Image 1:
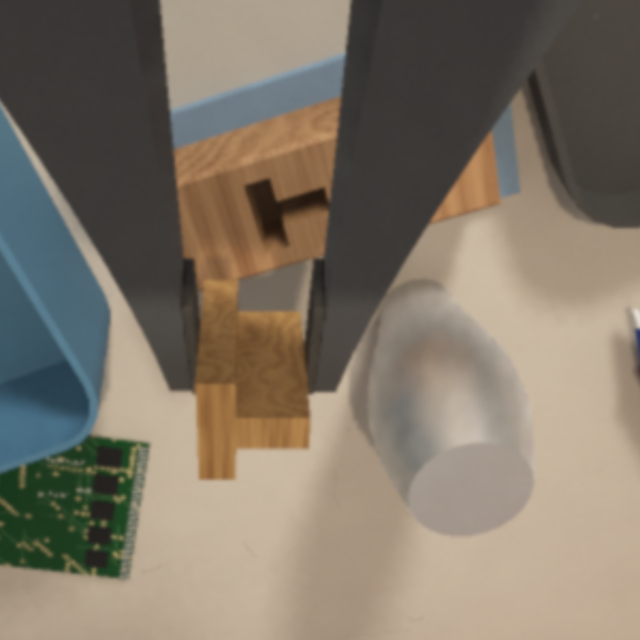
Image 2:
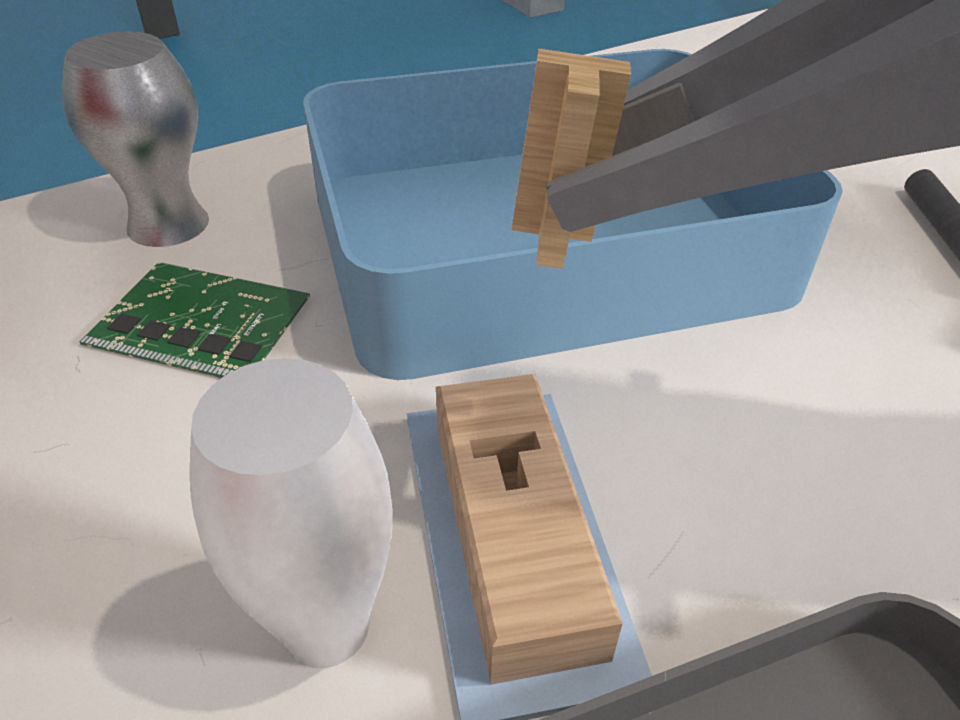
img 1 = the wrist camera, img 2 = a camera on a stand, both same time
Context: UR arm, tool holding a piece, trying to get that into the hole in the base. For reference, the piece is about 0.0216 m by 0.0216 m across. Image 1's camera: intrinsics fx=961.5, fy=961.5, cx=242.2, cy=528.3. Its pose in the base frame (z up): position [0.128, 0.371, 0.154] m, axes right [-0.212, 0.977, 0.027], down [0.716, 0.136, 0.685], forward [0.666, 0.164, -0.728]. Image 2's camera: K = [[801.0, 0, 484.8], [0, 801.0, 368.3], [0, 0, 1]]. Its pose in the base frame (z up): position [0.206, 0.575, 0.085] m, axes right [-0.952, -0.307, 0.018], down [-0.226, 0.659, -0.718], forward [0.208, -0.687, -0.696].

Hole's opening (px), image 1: (290, 209)
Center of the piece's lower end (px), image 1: (252, 325)
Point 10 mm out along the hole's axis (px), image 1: (293, 225)
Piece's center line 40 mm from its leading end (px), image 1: (253, 418)
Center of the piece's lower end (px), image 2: (551, 243)
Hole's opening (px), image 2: (509, 461)
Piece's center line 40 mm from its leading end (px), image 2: (579, 97)
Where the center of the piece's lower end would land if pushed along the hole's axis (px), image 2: (534, 430)
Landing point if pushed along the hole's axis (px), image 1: (243, 187)
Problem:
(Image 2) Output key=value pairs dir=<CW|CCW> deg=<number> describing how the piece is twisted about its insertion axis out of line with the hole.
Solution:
dir=CW deg=17.0
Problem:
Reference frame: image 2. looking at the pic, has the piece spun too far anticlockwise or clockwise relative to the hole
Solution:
clockwise
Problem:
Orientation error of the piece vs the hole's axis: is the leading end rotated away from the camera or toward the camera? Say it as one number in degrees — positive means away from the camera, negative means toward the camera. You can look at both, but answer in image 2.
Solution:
-1.8
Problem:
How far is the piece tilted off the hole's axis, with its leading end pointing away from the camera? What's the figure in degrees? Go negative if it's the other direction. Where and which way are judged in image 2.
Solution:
-1.8
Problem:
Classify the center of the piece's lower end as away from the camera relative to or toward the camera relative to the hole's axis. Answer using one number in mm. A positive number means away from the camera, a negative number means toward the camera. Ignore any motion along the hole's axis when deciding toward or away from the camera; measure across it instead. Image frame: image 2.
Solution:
14
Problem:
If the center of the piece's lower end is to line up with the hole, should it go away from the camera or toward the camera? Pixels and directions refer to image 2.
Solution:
Toward
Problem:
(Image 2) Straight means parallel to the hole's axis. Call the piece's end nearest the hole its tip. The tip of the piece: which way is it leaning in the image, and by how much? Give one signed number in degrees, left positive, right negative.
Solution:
5.0°
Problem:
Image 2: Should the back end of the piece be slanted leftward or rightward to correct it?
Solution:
It should be slanted leftward.
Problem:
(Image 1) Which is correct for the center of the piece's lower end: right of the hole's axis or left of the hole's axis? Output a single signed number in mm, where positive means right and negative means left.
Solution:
-13
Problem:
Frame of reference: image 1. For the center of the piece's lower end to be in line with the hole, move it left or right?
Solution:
Right
